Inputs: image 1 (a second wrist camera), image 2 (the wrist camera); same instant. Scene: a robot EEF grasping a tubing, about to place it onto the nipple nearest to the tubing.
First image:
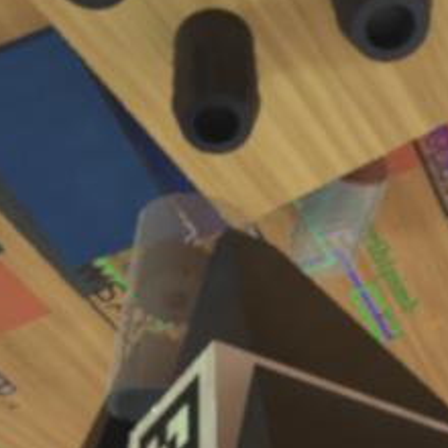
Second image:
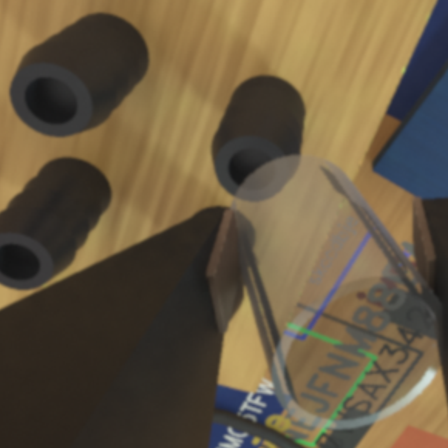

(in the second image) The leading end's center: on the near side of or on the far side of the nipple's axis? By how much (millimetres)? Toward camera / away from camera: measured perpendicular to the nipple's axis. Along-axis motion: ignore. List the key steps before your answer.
The second image: leading end at (294, 214), nipple at (251, 169)
The first image: leading end at (197, 226), nipple at (216, 125)
Let g be the gap along the axis, d the offset away from the second image's camera, and s the offset to the right in the second image
s ≈ 8.3 mm
In the second image it looks 5.0 mm out along the axis: 0.46 g + 0.88 d - 0.07 s = 5.0
In the first image it looks 17.1 mm out along the axis: 0.57 g - 0.61 d + 0.55 s = 17.1
Solving: g = 18.5 mm, d = -3.3 mm
=> Near side, 3.3 mm
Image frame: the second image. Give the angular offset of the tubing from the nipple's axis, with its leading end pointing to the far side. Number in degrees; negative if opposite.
6
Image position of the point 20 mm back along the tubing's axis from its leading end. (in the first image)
(182, 331)
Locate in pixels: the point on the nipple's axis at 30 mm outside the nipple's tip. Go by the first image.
(220, 236)
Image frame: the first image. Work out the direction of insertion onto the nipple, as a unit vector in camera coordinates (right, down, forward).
[-0.05, -0.68, 0.73]
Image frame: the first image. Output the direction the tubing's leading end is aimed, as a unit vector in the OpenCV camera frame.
[0.08, -0.84, 0.54]
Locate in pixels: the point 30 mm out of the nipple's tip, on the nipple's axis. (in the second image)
(225, 267)
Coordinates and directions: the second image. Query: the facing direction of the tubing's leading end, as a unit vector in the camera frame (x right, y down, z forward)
[-0.33, -0.39, 0.86]
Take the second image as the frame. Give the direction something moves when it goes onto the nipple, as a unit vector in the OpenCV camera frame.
[-0.06, -0.45, 0.89]
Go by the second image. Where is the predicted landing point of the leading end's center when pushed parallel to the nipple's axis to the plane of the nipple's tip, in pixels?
(300, 161)
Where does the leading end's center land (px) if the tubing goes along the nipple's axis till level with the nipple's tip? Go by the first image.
(197, 161)
